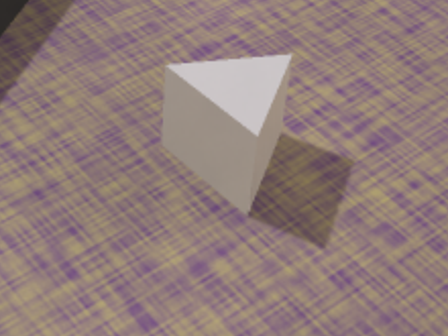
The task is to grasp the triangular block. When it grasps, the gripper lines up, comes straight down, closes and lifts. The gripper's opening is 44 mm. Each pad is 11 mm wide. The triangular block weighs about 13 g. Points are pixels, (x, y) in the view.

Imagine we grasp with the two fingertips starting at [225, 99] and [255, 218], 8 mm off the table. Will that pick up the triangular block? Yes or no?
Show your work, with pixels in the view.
Way in: clear.
The fingers overlap it by 21 mm from their tips.
Width at the pads: 28 mm
Once gripped, the pads press on it head-on.
Weight: about 13 g
Center of mass: [233, 125], 6 mm horizontally from the middle of where it's gripped
The pads can hold that.
Answer: Yes
